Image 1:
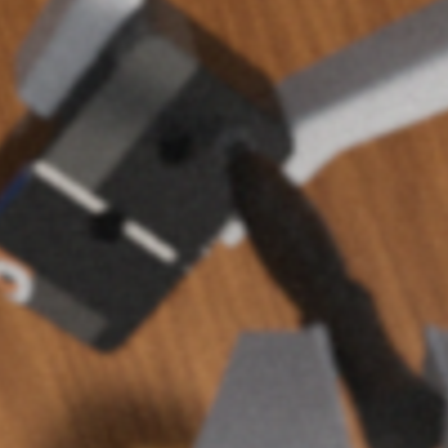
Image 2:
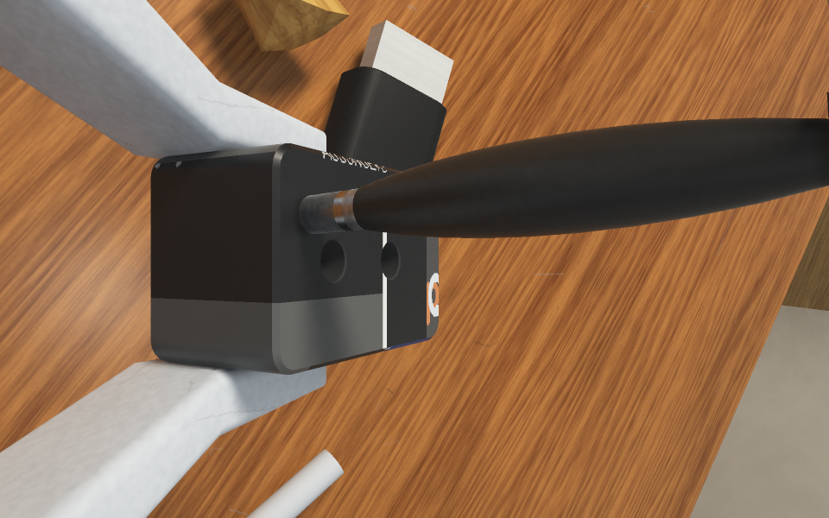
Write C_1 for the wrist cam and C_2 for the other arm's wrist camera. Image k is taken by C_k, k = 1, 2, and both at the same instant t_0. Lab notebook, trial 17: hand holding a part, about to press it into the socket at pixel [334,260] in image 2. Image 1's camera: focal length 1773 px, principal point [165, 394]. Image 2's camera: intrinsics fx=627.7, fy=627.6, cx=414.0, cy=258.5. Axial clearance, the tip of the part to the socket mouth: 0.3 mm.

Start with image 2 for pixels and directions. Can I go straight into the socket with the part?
Not yet. Swing the part's tail end 3° down in the image and 5° away from the camera, pivoting on its tip. Move the part 4.4 mm down in the image and 3.9 mm away from the camera. Then slide it straight in.
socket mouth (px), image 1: [173, 148]
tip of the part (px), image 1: [231, 143]
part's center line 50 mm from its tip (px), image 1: [371, 369]
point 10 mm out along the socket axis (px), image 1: [182, 189]
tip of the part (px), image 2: [311, 215]
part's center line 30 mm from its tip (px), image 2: [646, 174]
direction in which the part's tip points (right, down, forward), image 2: [-0.83, 0.05, 0.56]
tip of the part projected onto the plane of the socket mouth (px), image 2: [308, 215]
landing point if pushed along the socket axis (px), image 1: [231, 141]
